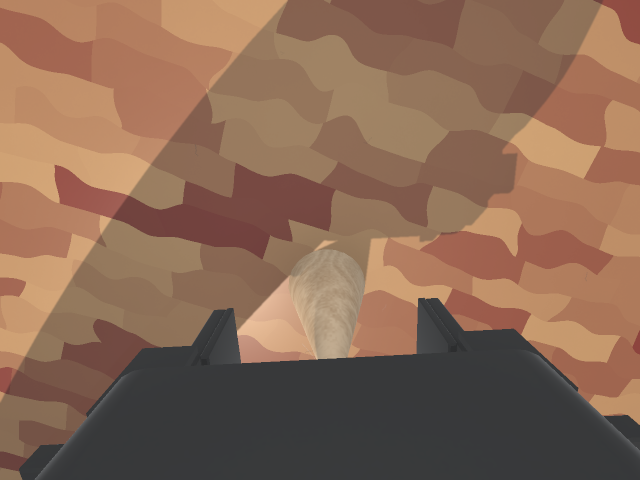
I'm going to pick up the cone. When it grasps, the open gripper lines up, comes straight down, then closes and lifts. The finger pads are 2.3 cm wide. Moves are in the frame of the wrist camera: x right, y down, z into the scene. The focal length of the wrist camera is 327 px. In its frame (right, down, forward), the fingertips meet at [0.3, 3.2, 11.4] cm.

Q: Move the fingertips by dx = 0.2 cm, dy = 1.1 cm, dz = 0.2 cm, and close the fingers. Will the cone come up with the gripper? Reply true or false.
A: true

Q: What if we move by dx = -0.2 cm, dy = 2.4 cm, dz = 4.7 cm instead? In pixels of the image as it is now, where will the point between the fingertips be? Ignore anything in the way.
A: [320, 354]

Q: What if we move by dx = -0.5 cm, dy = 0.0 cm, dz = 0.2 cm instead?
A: [311, 331]

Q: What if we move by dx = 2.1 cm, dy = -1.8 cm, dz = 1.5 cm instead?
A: [379, 276]

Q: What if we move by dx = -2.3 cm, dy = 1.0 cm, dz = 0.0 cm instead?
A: [260, 362]

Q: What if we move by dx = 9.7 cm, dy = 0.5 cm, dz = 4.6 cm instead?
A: [523, 316]

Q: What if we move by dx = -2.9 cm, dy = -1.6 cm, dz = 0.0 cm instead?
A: [244, 286]

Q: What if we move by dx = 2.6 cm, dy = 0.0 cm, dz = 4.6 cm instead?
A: [377, 306]
